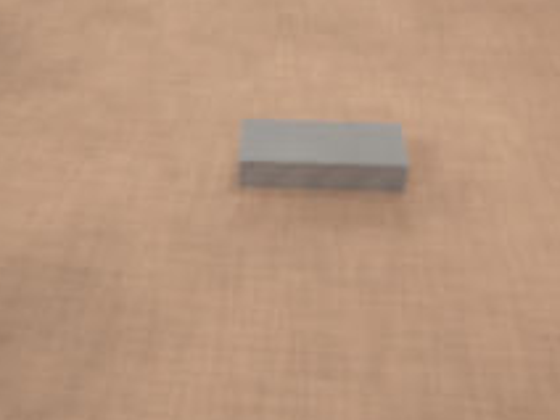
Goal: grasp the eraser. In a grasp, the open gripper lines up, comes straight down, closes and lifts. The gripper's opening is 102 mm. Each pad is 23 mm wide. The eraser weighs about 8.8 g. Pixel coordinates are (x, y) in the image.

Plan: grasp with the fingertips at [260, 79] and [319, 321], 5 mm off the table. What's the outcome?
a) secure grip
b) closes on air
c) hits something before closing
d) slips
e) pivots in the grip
a
